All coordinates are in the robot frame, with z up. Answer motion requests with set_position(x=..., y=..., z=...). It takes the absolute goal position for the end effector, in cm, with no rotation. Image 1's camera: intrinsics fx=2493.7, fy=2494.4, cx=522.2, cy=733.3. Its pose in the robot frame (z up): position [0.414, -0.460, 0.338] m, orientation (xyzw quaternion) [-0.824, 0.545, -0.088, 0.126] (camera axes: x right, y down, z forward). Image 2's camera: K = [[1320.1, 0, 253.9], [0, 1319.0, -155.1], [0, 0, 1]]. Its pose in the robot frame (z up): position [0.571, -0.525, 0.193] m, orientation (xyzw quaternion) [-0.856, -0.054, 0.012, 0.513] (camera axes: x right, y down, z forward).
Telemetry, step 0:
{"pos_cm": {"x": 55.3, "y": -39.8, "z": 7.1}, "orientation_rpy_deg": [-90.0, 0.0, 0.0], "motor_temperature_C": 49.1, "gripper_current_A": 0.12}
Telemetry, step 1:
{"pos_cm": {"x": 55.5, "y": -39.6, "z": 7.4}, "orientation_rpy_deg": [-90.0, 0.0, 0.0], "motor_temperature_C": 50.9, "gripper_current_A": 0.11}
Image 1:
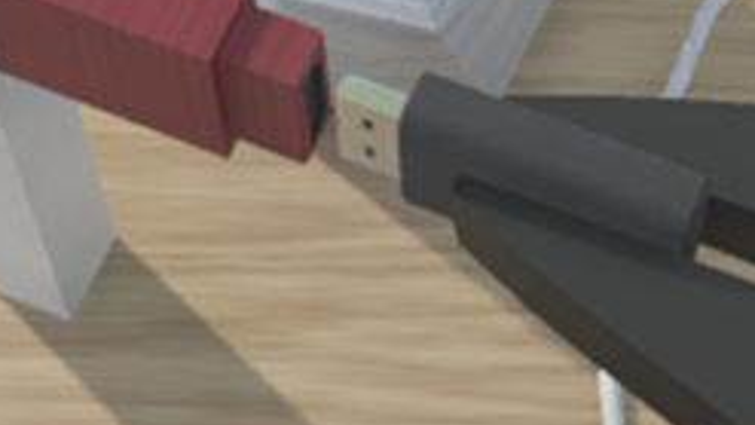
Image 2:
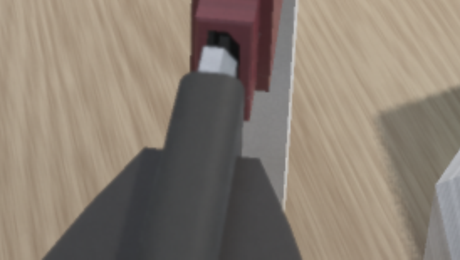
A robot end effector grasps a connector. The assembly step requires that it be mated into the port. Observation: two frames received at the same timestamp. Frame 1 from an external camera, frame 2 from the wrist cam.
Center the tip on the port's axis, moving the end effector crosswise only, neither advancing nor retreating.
set_position(x=55.5, y=-39.6, z=7.4)
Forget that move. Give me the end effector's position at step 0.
{"x": 55.3, "y": -39.8, "z": 7.1}
